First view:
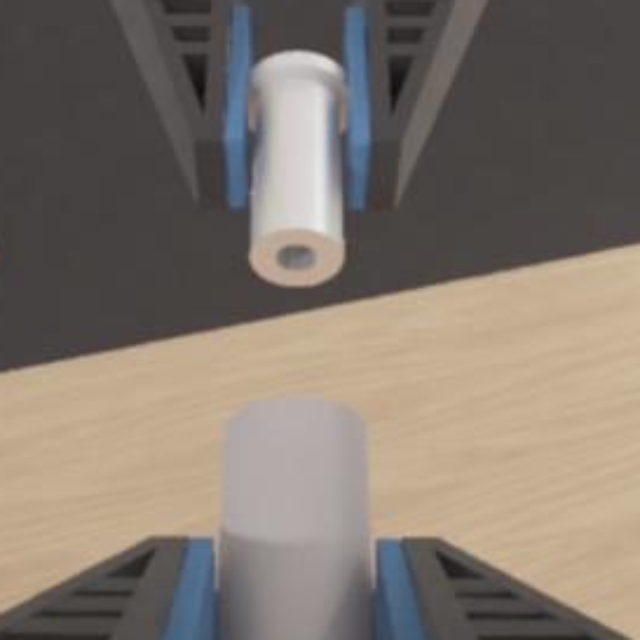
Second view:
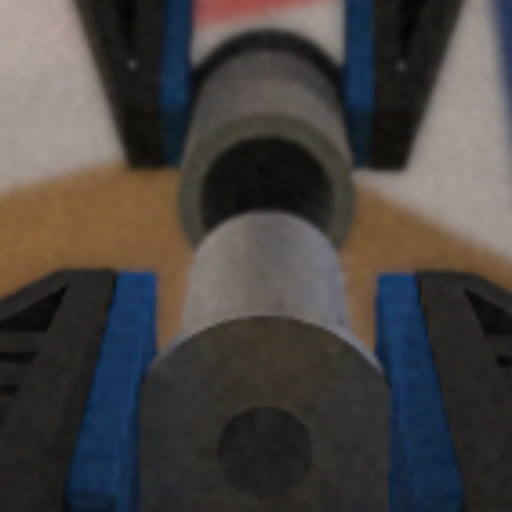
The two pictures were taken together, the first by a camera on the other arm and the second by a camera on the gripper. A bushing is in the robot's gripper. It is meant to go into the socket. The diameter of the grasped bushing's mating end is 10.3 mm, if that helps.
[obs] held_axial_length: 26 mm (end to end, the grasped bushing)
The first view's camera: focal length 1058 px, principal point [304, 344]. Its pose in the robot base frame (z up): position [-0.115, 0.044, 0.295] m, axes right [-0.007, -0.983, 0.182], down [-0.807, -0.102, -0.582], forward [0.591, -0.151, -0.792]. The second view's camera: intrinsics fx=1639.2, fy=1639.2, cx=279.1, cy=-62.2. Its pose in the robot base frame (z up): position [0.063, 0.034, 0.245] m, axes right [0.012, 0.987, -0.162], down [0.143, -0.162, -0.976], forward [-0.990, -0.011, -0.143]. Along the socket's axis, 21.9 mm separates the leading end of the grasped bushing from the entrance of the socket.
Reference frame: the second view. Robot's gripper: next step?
It's lined up and straight, so guide it straight in.
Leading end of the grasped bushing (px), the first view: [296, 258]
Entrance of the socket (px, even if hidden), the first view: [295, 432]
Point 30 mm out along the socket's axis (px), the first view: [297, 202]
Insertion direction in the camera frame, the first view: [0.00, 0.83, -0.55]
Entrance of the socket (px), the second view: [266, 201]
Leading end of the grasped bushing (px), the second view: [266, 289]
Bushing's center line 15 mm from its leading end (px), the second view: [265, 374]
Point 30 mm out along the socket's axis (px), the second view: [265, 332]
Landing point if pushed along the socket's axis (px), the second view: [267, 201]
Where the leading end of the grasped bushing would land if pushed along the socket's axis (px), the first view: [295, 432]
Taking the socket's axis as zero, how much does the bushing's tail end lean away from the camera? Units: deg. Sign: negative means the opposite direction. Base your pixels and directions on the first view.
0
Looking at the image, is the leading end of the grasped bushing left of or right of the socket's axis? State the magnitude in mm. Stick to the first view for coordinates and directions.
0.0 mm
